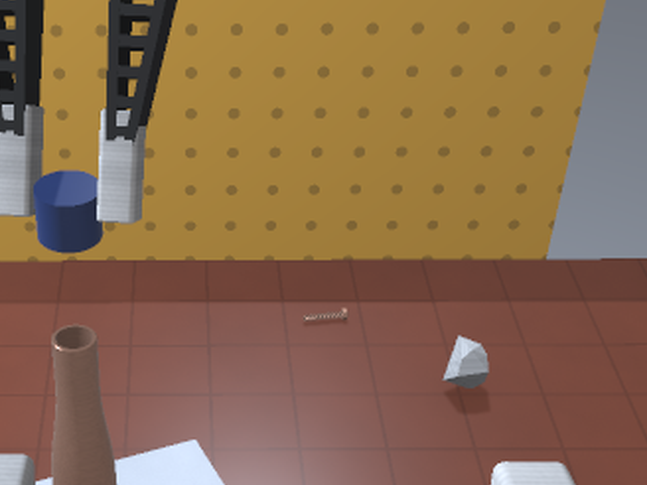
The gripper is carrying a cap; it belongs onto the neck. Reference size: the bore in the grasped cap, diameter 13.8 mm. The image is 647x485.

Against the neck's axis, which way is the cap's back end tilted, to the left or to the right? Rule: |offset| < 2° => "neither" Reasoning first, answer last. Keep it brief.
Bottom at (70, 235)
10 mm back along its center line: (68, 203)
If it were straight, that would be at (68, 202)
The difference has a component of 0.1 px to the right
At about 3.82 px/mm, that's 0.1 / 3.82 = 0.0 mm
Its back end leans asin(0.0 / 10) = 0° that way
=> neither
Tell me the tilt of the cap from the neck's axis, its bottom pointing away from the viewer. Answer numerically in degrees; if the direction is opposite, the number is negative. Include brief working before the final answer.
If it were straight, the cap would be seen about 59° from end-on
It's seen about 56° from end-on
Its back end leans 59 - 56 = 3° toward the viewer, so its bottom points away from the viewer
=> 3
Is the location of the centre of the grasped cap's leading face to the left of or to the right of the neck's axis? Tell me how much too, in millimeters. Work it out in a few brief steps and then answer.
Bottom at (70, 235), neck at (74, 337)
Gap along the axis ≈ 32.0 mm
Pushed straight on, it lands at (76, 332)
Its miss has a component of 3.1 px to the right
Scale that way ≈ 3.52 px/mm
Offset = 3.1 / 3.52 = 0.9 mm
=> 0.9 mm right
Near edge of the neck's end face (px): (75, 351)
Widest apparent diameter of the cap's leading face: 65 px
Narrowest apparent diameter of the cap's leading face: 37 px
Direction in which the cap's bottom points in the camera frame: [0.01, 0.73, 0.68]
